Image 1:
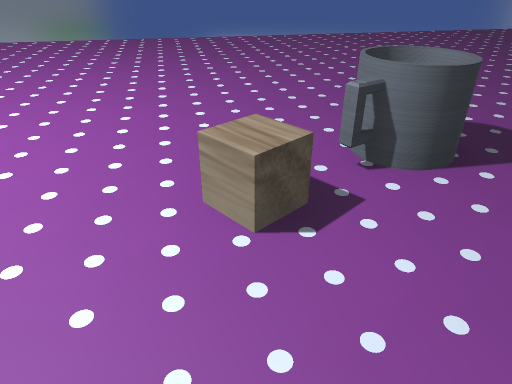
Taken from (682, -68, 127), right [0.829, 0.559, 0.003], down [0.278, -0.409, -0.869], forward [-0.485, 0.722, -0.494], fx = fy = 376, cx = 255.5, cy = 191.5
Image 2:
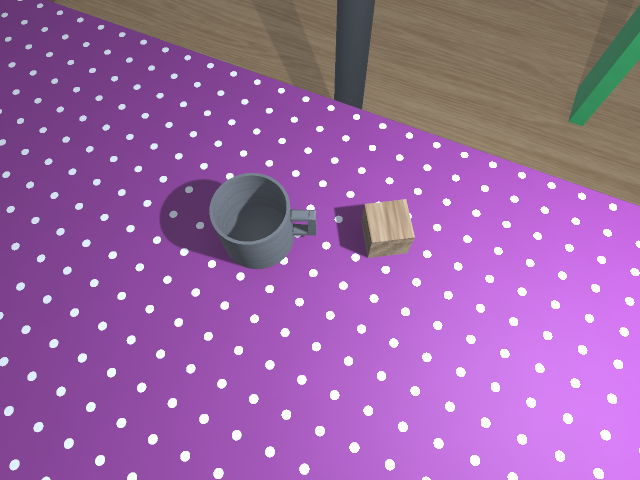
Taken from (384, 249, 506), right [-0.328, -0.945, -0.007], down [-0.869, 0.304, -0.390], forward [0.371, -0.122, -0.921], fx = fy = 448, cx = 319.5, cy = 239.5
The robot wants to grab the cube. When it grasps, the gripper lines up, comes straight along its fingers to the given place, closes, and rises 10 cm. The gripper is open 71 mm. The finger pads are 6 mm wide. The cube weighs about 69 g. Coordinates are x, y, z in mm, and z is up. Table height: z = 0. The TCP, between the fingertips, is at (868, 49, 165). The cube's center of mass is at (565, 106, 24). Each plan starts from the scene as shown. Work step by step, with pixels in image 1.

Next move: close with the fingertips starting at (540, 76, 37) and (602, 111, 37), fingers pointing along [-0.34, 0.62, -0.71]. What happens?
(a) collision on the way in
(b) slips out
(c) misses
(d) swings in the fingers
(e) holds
Open fingertips: (190, 157) and (313, 162)
Their height above the table: 37 mm
Way in: clear.
The fingers overlap it by 19 mm from their tips.
They meet a corner or a slope.
That's too steep for friction to hold.
Answer: b

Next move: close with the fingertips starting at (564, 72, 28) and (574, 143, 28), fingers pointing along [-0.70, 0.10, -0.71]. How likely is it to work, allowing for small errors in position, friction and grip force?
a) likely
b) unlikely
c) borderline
Open fingertips: (219, 184) and (297, 147)
Their height above the table: 28 mm
Way in: clear.
The fingers overlap it by 29 mm from their tips.
Width at the pads: 48 mm
Once gripped, the pads press on it head-on.
Weight: about 69 g
Center of mass: (255, 168)
The pads can hold that.
Answer: a

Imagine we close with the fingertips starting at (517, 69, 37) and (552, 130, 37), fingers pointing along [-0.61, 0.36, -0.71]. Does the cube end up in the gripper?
Open fingertips: (152, 152) and (259, 134)
Their height above the table: 37 mm
Way in: a finger hits the cube at (271, 124).
Answer: No

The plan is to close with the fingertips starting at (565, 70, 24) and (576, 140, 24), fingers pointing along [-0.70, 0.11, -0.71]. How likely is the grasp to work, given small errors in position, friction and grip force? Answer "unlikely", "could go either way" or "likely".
Open fingertips: (219, 192) and (297, 154)
Their height above the table: 24 mm
Way in: clear.
The fingers overlap it by 30 mm from their tips.
Width at the pads: 49 mm
Once gripped, the pads press on it head-on.
Weight: about 69 g
Center of mass: (255, 168)
The pads can hold that.
Answer: likely
